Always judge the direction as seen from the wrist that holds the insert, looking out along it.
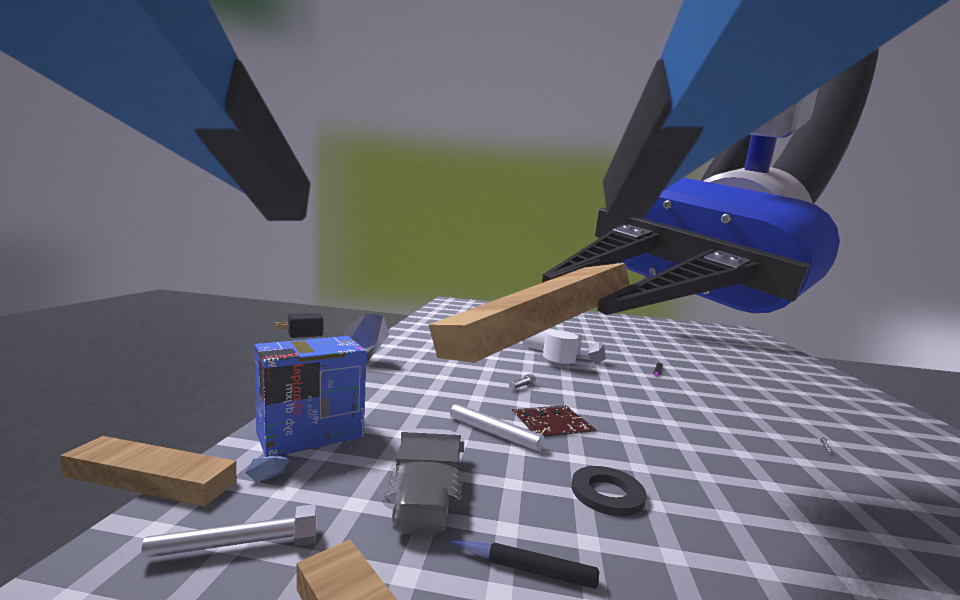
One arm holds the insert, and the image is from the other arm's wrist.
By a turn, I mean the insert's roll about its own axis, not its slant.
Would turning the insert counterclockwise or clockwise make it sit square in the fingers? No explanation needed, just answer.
counterclockwise

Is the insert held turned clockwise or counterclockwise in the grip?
clockwise
